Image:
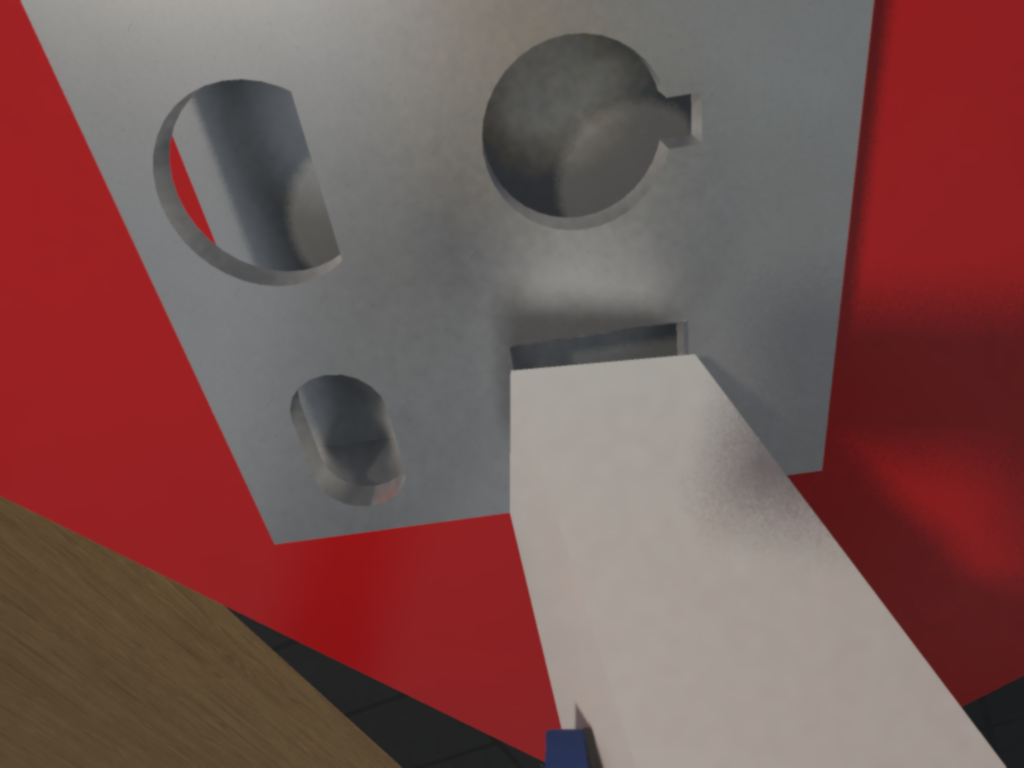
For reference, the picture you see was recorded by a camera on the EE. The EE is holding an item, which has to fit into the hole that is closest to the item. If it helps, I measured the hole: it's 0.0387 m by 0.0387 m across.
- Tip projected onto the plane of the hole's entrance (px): (589, 403)
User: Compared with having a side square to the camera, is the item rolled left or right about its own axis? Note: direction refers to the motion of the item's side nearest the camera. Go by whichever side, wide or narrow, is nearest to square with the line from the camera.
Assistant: Right
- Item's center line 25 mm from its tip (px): (632, 515)
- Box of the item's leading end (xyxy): [514, 356, 686, 503]
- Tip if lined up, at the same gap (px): (611, 439)
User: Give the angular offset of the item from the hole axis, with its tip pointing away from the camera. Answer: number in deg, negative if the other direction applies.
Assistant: -4.3
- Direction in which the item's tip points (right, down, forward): [-0.17, -0.55, 0.82]
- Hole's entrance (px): (603, 408)
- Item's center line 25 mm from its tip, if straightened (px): (613, 512)
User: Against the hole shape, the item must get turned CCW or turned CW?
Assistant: CCW
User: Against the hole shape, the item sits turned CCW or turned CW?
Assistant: CW
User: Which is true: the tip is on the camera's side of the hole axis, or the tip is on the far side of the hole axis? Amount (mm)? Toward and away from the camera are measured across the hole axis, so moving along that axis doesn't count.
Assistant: 2.3 mm to the camera's side
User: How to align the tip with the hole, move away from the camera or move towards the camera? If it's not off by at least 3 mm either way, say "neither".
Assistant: neither
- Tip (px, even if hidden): (596, 433)
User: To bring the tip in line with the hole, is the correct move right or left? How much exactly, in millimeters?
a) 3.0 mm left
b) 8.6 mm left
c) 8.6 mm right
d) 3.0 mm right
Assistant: d
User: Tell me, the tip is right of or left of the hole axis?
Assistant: Left
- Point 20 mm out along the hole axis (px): (617, 461)
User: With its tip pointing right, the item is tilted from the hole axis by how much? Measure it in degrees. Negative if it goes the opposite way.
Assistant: -7.4
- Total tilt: 8.5°
